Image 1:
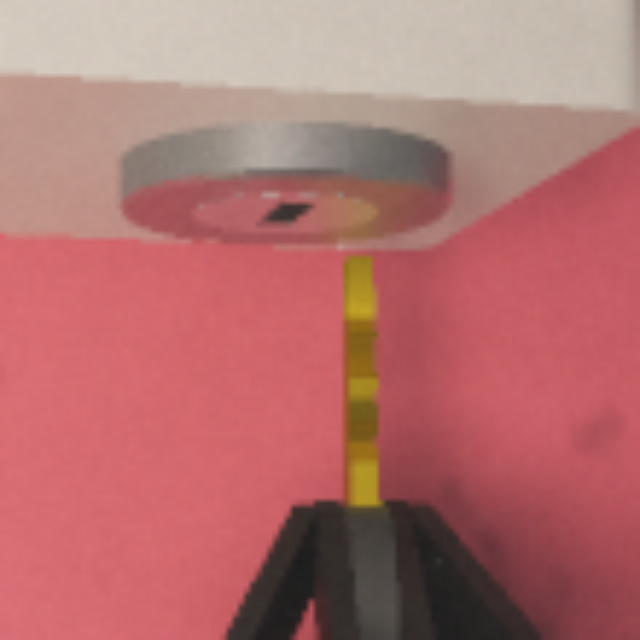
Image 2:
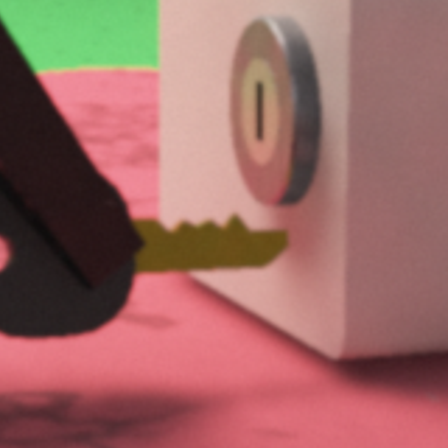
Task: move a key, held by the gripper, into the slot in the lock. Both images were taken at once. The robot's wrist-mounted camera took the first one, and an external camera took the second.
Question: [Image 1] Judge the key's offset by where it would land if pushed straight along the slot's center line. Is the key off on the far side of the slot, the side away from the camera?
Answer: Yes
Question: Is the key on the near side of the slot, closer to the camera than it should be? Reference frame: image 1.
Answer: No
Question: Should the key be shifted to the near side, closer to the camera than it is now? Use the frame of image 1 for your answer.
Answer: Yes
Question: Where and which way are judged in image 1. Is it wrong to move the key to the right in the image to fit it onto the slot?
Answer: Yes
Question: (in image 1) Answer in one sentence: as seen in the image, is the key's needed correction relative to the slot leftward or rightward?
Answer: Its needed correction is leftward.
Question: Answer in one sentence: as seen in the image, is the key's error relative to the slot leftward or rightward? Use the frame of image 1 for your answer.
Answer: Its error is rightward.
